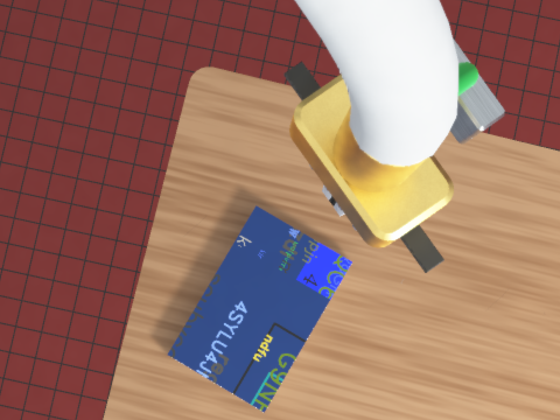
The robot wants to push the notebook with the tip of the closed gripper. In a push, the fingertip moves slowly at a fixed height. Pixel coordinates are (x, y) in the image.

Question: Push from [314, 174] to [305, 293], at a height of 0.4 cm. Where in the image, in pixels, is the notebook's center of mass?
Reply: [259, 308]

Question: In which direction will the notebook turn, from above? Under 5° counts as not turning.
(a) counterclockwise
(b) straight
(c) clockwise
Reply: c
